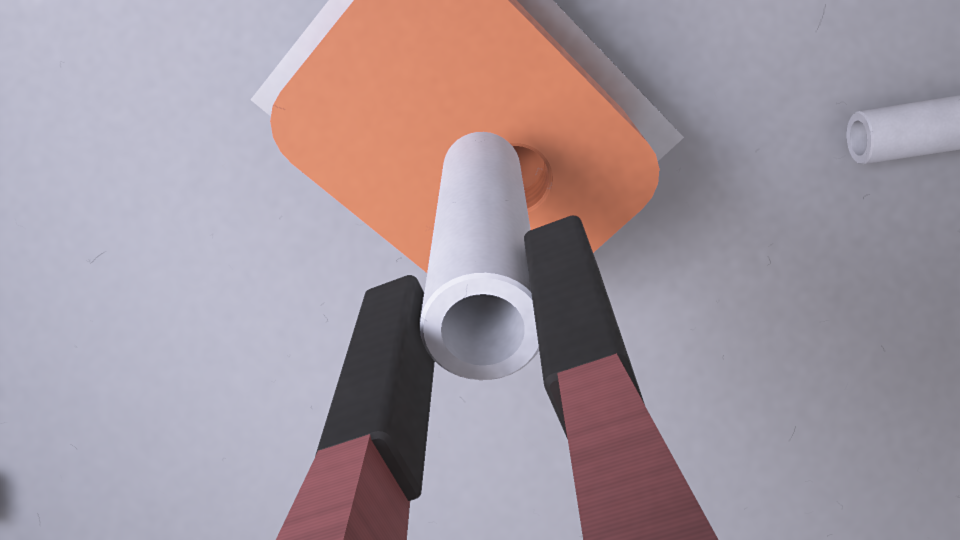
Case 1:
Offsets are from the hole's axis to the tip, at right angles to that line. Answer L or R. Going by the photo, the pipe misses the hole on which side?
L
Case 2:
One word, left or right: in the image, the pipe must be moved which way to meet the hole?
right
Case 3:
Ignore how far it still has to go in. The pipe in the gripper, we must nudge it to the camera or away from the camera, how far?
Away from the camera, 9.3 mm.
